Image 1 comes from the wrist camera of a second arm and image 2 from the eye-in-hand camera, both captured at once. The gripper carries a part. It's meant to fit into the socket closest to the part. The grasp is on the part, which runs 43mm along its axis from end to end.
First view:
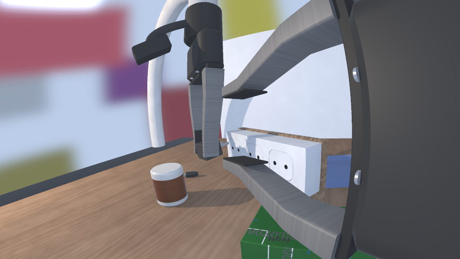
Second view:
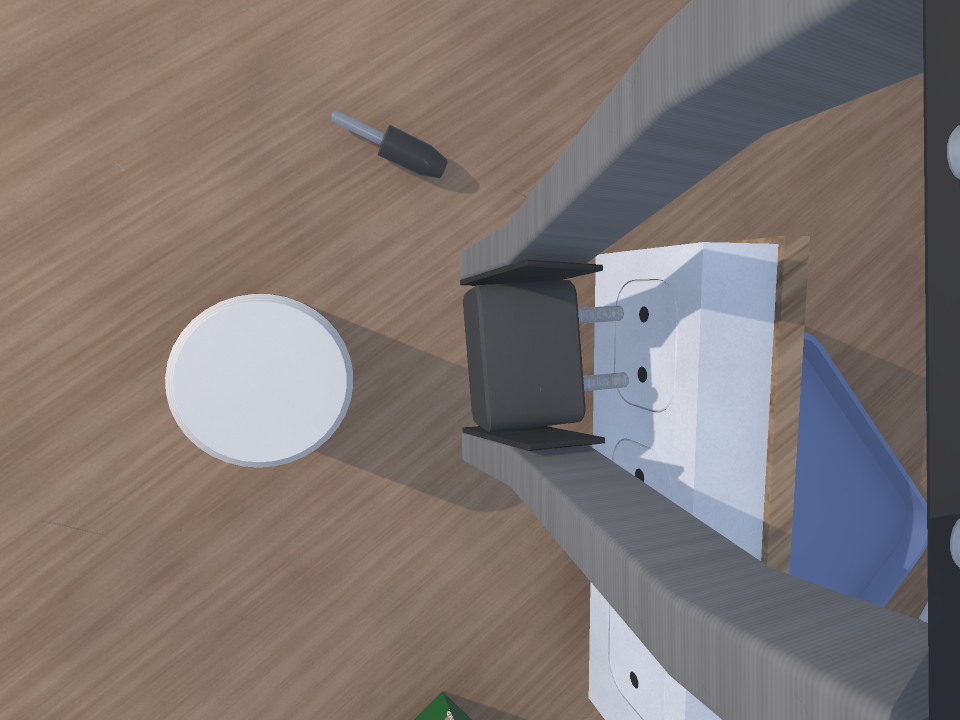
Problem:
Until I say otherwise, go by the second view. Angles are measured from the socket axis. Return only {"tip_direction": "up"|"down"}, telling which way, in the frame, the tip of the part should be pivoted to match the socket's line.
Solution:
{"tip_direction": "down"}

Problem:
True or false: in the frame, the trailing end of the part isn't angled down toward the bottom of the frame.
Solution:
False

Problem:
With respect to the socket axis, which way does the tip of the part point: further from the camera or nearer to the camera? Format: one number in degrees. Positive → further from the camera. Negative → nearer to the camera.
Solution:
-8

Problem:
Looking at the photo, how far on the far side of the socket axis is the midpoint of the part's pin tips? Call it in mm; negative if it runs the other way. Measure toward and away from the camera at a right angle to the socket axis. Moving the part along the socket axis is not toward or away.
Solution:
-13

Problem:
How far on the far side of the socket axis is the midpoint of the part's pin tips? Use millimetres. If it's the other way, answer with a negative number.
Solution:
-13

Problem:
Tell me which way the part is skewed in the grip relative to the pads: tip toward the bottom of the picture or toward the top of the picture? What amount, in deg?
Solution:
up, 4°

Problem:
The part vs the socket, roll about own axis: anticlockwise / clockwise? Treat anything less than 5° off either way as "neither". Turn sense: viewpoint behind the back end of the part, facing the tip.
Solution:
anticlockwise

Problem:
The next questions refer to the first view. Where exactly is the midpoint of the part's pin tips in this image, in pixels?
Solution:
[225, 142]

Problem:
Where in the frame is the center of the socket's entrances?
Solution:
[235, 149]

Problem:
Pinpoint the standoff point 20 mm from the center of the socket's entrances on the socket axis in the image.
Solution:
[224, 151]

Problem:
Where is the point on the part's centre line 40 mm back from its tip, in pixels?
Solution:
[202, 151]

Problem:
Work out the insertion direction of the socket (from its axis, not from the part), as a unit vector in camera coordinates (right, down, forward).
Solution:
[0.89, -0.15, 0.44]

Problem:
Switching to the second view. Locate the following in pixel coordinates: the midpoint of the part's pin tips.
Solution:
[623, 346]

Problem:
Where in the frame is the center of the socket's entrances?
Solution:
[643, 344]

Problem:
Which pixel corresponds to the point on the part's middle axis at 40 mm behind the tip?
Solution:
[486, 358]

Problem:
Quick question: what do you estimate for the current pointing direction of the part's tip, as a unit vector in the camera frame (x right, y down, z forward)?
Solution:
[0.98, -0.08, 0.19]

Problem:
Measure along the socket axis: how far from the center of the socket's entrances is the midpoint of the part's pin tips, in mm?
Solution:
16 mm

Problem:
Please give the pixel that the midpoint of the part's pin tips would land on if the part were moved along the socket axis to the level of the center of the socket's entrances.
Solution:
[669, 344]

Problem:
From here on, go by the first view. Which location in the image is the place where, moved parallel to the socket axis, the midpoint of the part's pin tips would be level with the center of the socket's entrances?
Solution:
[234, 140]
